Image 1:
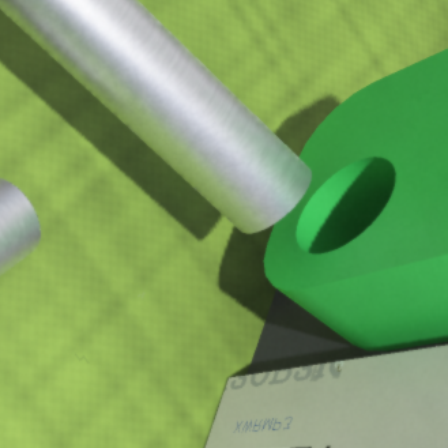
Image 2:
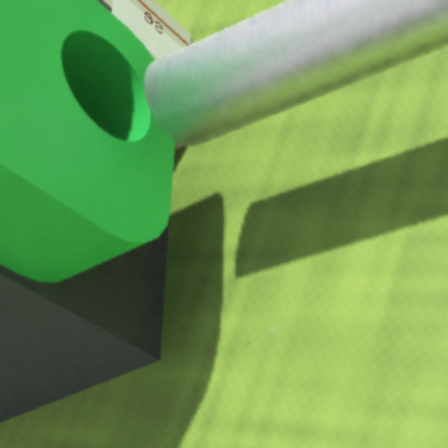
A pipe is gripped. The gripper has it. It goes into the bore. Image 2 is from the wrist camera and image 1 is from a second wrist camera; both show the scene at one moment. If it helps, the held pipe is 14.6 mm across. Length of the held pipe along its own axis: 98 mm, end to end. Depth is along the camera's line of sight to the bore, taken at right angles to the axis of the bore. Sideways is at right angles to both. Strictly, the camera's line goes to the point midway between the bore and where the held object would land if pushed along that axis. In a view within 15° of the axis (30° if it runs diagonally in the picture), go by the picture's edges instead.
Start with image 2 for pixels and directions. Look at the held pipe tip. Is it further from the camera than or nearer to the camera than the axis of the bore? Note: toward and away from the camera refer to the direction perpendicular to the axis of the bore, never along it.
further
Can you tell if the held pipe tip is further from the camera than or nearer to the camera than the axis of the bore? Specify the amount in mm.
further, 5 mm
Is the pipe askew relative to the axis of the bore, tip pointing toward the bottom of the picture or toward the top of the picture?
up
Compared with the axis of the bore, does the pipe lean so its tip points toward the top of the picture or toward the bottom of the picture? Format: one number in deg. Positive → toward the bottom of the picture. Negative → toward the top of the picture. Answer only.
-3
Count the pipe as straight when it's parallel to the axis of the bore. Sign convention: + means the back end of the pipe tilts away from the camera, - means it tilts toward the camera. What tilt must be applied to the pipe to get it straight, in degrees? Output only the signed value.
+5
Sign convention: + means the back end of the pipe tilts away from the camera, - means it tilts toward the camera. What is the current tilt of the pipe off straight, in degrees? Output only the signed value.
-5
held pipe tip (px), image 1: (273, 199)
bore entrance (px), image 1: (343, 205)
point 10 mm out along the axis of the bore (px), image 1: (300, 171)
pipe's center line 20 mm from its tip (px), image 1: (192, 122)
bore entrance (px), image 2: (107, 86)
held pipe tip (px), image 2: (177, 103)
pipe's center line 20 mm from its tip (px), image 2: (270, 63)
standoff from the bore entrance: 7 mm
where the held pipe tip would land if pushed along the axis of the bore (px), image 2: (148, 118)
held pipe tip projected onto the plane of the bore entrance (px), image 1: (300, 219)
